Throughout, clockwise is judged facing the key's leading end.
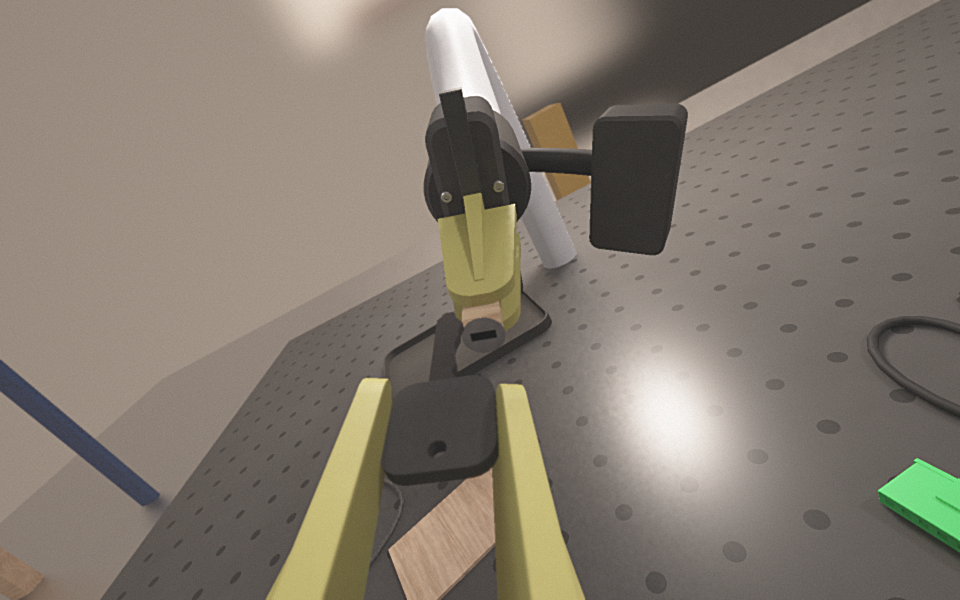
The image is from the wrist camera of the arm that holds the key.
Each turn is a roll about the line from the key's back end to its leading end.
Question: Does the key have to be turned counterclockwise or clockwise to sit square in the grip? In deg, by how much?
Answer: counterclockwise, 16 degrees
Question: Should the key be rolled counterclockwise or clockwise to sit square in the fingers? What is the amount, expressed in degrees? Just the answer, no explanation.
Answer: counterclockwise, 16 degrees
